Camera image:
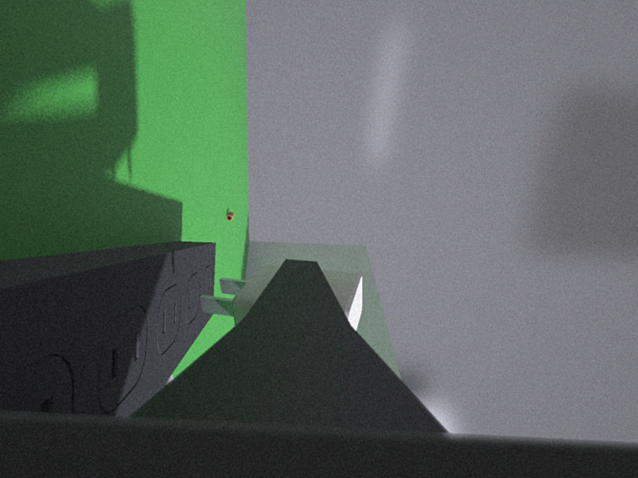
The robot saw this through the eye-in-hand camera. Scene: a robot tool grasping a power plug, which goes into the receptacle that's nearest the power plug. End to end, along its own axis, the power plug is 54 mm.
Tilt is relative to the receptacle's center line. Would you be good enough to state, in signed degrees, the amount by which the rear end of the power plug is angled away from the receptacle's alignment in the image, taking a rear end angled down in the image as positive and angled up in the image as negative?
+6°
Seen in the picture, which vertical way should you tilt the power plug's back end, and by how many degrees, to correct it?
Up, 6°
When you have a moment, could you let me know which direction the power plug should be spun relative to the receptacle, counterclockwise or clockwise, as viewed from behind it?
Clockwise
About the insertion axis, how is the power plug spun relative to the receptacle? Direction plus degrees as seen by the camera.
CCW 23°
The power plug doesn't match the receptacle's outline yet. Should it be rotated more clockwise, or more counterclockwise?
It should be rotated more clockwise.
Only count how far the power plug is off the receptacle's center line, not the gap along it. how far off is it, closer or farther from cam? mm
farther, 2 mm
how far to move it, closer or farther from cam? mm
closer, 2 mm
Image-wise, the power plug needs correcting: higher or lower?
Lower
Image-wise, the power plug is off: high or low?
High
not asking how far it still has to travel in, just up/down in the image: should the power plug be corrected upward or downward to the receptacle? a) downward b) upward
a
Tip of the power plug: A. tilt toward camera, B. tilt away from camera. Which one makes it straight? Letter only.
A
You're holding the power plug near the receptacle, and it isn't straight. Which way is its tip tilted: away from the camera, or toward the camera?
away
